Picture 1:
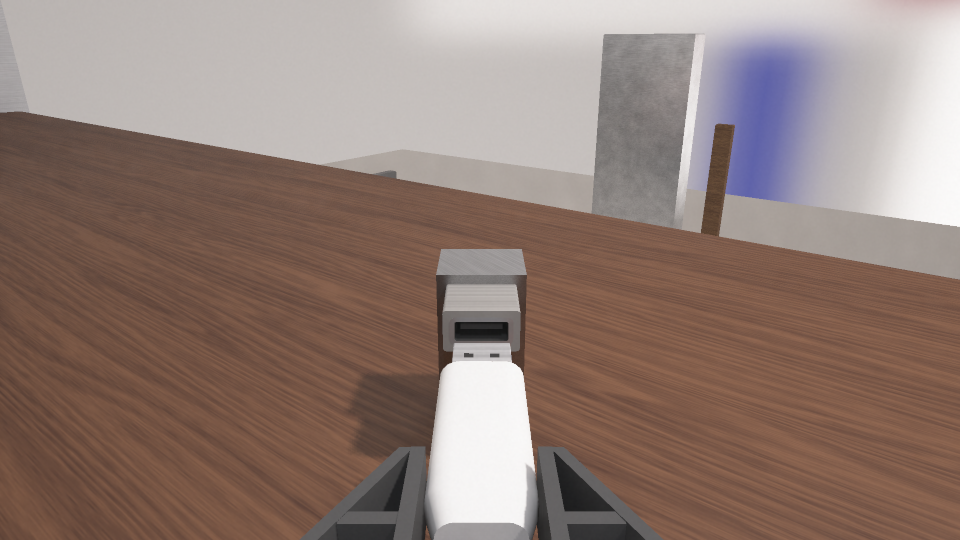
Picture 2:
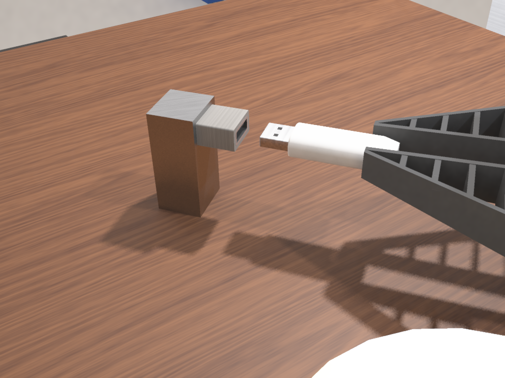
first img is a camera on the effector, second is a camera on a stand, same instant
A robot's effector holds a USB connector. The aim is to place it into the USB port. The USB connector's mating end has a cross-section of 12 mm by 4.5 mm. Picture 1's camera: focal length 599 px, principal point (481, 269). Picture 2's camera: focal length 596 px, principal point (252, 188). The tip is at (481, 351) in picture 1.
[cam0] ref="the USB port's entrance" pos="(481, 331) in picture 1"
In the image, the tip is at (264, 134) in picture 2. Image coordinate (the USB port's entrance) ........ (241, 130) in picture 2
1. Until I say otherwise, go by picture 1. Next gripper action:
It's lined up and straight, so push it straight in.
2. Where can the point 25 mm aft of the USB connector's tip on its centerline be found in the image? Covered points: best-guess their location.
(481, 421)
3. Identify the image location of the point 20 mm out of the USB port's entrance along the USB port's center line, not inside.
(481, 377)
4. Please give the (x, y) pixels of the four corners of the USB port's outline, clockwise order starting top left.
(454, 321), (508, 321), (508, 340), (454, 340)
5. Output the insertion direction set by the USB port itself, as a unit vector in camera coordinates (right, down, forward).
[0.00, -0.35, 0.94]
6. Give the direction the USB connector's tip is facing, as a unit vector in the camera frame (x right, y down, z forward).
[0.00, -0.35, 0.93]
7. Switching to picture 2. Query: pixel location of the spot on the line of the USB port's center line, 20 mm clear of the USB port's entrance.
(289, 138)
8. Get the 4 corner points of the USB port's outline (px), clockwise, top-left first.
(246, 118), (246, 128), (236, 143), (236, 132)
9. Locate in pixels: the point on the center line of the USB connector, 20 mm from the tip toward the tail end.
(312, 142)
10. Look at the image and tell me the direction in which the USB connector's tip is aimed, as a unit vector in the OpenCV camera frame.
[-0.94, -0.19, 0.27]
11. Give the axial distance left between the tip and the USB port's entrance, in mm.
9.5
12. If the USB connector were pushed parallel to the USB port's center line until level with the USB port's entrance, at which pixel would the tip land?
(241, 130)
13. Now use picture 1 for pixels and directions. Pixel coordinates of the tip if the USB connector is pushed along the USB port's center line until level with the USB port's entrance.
(481, 331)
